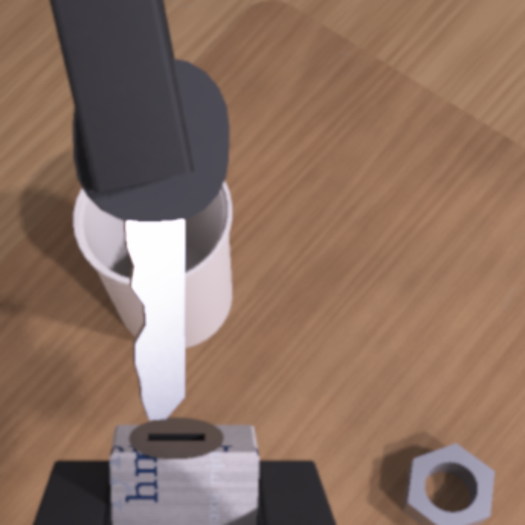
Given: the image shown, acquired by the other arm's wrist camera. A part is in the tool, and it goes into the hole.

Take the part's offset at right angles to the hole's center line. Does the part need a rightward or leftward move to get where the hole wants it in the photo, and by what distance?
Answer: Rightward, 2.9 mm
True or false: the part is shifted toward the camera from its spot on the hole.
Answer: True
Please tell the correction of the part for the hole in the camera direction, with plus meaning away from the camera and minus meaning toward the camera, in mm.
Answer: +1.3 mm
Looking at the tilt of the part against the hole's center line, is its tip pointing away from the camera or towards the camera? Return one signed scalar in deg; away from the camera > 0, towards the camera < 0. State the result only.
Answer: -8
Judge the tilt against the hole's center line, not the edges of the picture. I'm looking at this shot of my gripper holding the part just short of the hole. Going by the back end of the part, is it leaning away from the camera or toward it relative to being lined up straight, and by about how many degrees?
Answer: Away from the camera, 8°
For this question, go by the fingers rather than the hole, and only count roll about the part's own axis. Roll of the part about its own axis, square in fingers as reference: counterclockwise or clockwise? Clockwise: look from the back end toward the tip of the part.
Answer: Counterclockwise
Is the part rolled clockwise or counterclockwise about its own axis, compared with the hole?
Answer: Counterclockwise
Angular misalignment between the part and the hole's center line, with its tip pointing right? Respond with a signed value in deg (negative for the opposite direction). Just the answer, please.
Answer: 0
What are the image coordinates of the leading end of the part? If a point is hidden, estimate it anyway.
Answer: [156, 417]
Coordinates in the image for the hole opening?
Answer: [176, 437]
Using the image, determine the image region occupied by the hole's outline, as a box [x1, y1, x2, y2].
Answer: [147, 433, 205, 441]
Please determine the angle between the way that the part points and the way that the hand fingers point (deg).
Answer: 11°
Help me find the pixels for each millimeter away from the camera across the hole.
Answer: 3.0
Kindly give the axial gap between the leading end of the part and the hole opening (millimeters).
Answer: 3.9 mm
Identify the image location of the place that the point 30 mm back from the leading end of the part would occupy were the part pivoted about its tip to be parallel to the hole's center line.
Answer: [152, 205]
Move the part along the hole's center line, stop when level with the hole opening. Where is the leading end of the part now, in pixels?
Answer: [156, 441]
